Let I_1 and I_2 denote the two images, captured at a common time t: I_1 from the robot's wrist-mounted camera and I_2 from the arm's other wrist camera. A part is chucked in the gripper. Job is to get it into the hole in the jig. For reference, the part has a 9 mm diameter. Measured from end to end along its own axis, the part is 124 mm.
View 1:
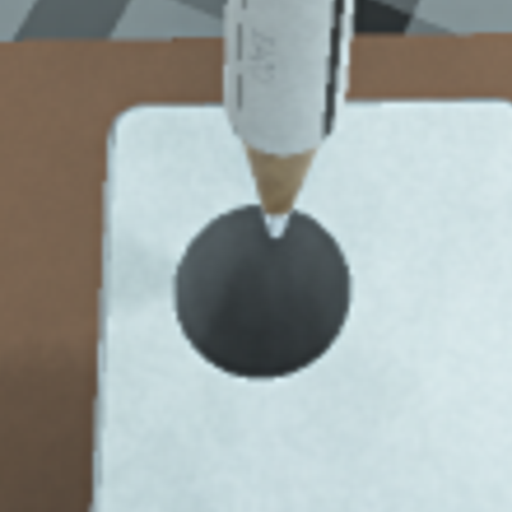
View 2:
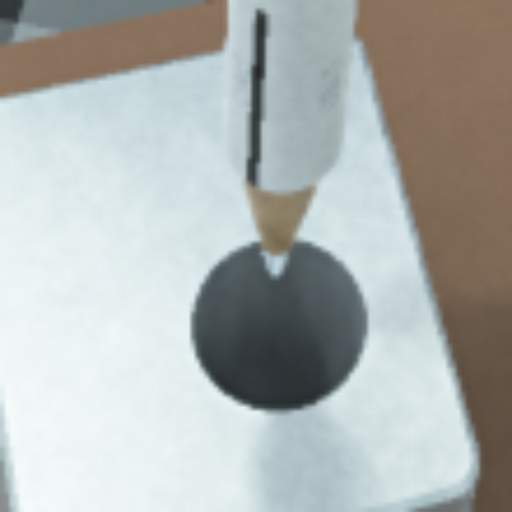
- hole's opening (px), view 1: [262, 289]
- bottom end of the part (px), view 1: [275, 232]
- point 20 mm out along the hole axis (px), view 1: [270, 162]
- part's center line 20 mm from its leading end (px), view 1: [284, 98]
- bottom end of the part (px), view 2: [274, 271]
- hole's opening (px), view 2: [279, 322]
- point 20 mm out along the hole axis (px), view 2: [288, 195]
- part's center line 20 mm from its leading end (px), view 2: [283, 136]
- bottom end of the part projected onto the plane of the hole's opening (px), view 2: [271, 326]
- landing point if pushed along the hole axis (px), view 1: [271, 287]
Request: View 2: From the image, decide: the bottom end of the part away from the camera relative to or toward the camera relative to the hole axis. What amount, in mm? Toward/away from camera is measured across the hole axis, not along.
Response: 0 mm
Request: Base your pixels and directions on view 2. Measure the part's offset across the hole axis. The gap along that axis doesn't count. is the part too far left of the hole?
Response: yes
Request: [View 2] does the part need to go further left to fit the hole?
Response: no
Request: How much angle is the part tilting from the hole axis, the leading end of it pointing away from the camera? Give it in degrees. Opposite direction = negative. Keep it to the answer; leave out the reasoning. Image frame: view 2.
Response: 0
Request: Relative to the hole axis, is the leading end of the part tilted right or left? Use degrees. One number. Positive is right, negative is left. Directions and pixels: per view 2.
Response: 0
